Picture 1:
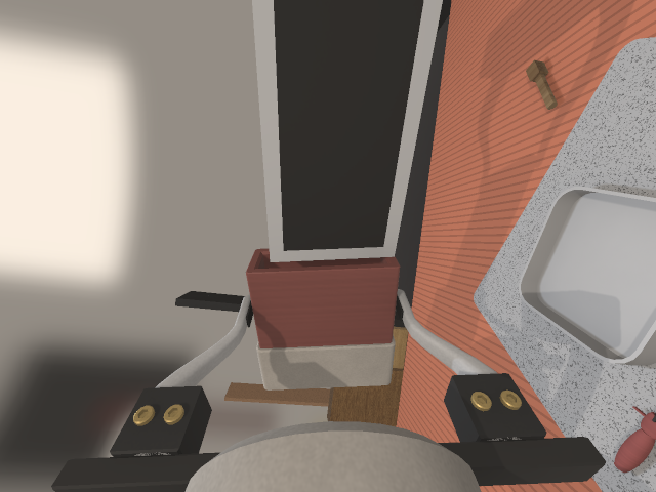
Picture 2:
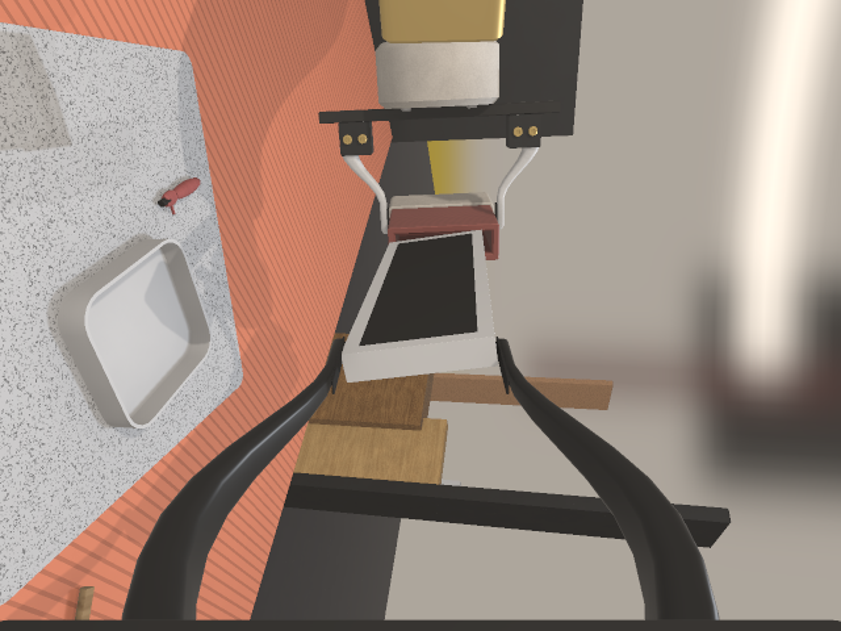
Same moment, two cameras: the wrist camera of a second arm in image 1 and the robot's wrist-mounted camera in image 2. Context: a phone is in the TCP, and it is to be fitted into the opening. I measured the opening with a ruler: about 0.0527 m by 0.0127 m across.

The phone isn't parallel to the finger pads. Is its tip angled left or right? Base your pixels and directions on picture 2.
Right
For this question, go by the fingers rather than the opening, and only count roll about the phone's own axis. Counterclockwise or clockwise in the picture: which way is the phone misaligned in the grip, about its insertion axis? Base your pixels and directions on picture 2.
counterclockwise
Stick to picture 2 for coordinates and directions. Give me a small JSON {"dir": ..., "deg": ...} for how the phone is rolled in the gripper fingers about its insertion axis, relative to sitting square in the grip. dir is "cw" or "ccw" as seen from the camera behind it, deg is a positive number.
{"dir": "ccw", "deg": 9}
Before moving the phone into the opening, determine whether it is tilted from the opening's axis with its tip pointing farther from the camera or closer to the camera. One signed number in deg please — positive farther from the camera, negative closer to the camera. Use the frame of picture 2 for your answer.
3
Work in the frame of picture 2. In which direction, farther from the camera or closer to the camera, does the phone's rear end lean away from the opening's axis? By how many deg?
3° closer
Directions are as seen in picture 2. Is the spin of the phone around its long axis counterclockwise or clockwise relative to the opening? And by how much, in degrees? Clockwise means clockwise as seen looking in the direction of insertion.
7° counterclockwise
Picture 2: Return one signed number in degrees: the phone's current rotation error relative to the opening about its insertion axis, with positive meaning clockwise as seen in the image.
-7
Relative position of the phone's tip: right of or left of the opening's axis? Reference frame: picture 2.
Left
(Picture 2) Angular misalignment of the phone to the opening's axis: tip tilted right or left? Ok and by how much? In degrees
4° right
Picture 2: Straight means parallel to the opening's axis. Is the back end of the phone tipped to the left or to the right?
left
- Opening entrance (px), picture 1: (322,257)
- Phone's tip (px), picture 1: (331,252)
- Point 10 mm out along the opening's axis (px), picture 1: (321,235)
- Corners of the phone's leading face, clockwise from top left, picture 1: (270,248), (385,244), (394,256), (270,262)
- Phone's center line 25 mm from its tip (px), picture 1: (335,195)
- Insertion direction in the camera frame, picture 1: [0.03, 0.89, 0.45]
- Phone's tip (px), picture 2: (436,245)
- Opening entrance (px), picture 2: (443,244)
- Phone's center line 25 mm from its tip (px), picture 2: (434,259)
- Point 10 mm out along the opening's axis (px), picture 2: (444,250)
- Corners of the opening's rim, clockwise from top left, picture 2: (395,235), (491,231), (491,253), (396,257)
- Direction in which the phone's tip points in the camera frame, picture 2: [0.07, -0.39, 0.92]
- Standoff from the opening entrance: 2.0 mm
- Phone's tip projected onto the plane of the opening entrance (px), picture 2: (436,244)
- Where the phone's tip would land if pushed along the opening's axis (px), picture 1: (332,257)
